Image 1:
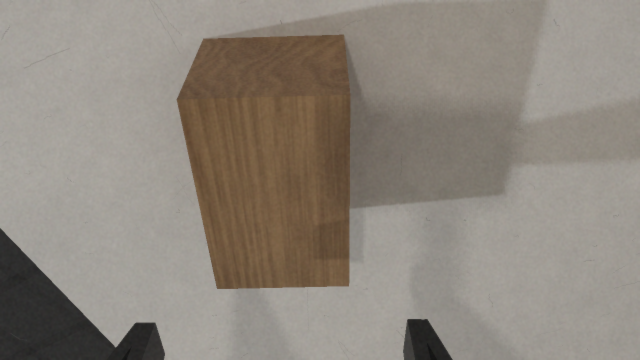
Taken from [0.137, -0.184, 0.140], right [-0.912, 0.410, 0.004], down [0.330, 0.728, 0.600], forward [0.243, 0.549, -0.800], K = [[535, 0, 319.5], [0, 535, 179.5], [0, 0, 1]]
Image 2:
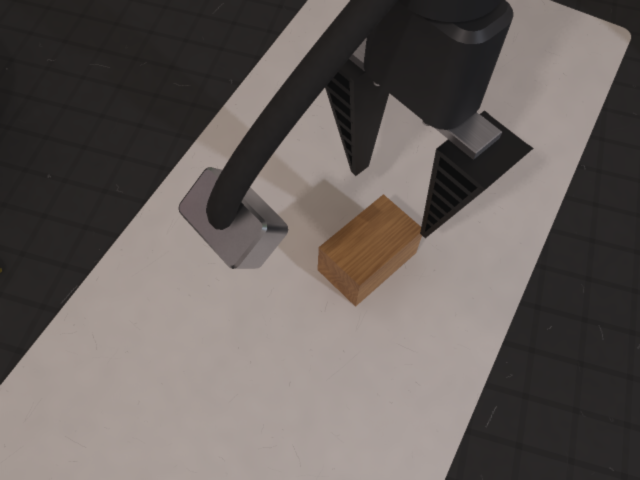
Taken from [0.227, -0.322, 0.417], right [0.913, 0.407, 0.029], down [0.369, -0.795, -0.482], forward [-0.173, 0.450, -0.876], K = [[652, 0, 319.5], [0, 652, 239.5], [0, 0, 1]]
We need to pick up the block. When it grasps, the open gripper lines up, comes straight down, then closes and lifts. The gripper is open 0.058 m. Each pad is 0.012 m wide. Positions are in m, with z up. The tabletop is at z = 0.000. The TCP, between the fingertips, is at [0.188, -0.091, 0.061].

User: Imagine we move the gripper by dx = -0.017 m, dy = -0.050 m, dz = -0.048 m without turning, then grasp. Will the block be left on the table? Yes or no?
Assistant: No

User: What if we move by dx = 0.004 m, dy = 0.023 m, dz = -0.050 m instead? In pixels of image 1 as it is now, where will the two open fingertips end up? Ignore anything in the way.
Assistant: [224, 256] and [396, 254]

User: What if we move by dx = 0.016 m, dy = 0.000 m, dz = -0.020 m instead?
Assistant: [129, 292] and [340, 289]

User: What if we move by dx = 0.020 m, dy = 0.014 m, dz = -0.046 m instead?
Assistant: [168, 261] and [343, 259]

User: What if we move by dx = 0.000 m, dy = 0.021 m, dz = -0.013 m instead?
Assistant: [214, 342] and [423, 340]

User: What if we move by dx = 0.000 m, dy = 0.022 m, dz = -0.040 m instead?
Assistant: [229, 272] and [410, 270]
